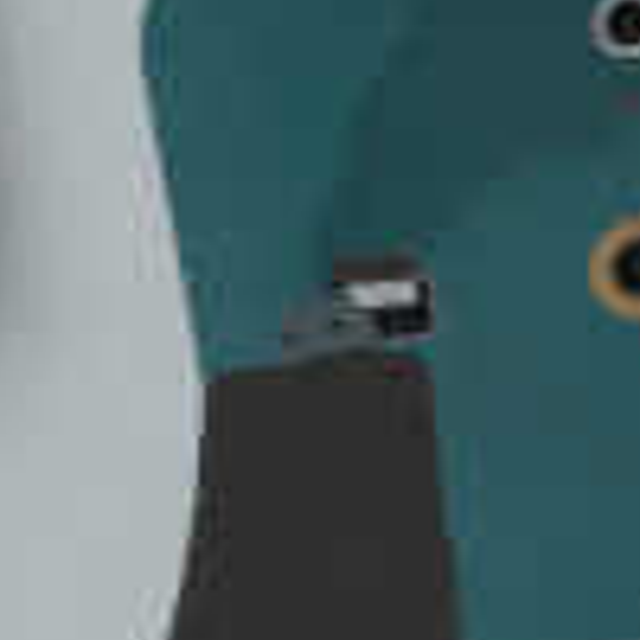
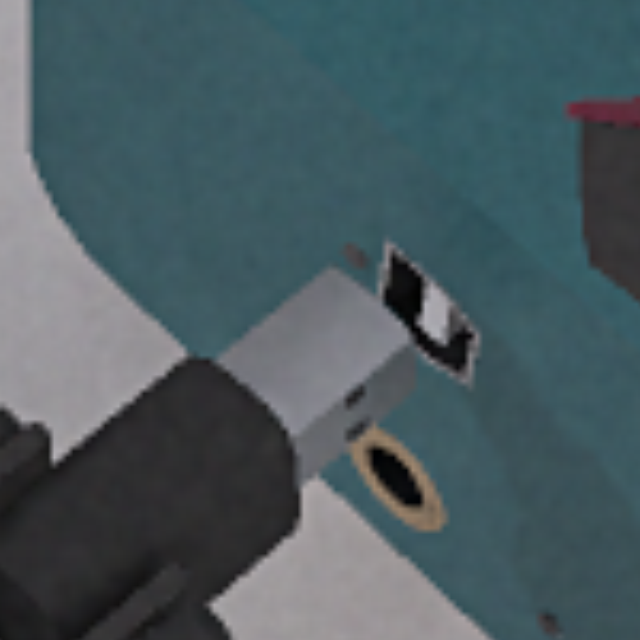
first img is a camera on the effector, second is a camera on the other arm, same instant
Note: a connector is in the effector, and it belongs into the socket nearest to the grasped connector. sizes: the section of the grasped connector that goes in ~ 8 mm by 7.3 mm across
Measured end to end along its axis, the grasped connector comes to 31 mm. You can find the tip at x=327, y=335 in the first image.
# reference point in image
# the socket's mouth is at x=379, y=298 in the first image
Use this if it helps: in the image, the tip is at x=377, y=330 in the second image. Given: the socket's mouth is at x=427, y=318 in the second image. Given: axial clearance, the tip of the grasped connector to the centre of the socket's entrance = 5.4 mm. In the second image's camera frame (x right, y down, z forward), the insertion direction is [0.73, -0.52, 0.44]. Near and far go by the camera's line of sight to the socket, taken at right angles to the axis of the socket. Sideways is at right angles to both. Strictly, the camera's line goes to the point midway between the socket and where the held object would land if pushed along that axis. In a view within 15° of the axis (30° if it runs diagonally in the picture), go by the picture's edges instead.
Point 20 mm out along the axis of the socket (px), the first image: x=386, y=420
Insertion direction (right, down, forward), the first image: [-0.03, -0.51, 0.86]
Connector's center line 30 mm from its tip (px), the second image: x=36, y=614
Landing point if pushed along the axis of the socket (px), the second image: x=434, y=283
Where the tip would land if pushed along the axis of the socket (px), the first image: x=327, y=305
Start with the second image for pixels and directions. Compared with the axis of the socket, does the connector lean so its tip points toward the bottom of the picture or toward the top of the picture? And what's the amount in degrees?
0°
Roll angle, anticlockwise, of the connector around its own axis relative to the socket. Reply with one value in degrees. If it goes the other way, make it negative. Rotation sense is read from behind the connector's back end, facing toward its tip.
10
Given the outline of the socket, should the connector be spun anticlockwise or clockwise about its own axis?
Clockwise
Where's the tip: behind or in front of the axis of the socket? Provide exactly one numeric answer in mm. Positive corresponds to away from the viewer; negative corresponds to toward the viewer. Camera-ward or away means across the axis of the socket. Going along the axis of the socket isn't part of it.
-4.2
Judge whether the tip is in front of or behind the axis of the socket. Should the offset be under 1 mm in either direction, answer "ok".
In front
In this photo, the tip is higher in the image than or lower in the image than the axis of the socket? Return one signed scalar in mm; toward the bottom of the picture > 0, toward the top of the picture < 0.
-1.5
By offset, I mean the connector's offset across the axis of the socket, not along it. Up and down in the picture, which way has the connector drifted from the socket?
Up
